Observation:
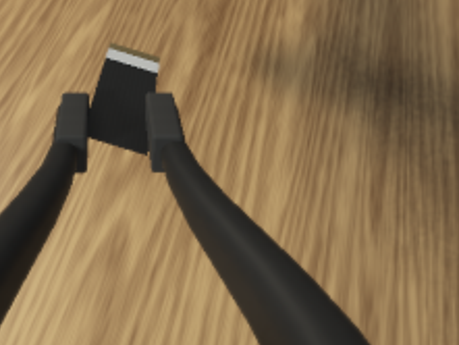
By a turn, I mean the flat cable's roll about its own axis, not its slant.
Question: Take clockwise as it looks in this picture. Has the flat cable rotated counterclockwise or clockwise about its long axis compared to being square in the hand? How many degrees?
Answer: clockwise, 15.3 deg
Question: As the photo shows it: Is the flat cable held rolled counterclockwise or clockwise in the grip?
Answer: clockwise
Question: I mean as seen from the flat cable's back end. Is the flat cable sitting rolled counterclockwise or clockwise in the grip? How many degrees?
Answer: clockwise, 15.3 deg
